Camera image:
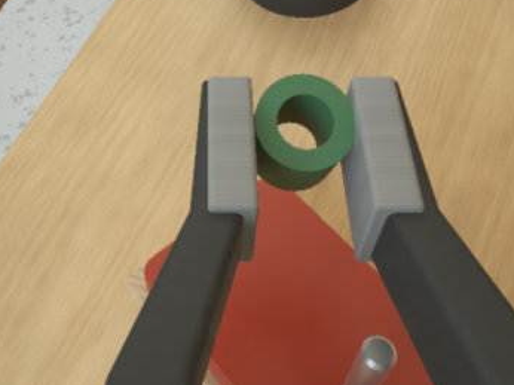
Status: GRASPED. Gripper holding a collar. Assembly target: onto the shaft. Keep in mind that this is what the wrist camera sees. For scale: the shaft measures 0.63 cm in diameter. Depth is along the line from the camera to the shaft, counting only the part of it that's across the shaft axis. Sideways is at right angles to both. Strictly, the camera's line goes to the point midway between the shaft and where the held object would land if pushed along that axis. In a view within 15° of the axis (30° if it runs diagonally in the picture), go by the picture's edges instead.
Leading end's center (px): x=291, y=147
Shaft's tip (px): x=380, y=351
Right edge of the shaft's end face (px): x=393, y=356
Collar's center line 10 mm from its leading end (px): x=298, y=134
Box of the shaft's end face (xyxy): [366, 338, 393, 365]
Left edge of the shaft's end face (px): x=367, y=346
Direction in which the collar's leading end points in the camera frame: [-0.03, 0.36, 0.93]
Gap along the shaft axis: 4.4 mm
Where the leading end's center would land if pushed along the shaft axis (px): x=289, y=158
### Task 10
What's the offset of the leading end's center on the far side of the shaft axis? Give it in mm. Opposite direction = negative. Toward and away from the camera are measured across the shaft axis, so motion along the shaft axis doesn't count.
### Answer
34.3
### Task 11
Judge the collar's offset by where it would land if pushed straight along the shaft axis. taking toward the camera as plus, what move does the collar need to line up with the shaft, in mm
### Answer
+34.3 mm
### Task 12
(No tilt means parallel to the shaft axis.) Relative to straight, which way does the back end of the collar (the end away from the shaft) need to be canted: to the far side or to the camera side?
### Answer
Far side
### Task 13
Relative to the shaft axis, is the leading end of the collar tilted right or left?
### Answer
Left
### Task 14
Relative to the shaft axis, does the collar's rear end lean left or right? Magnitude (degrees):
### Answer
9° right
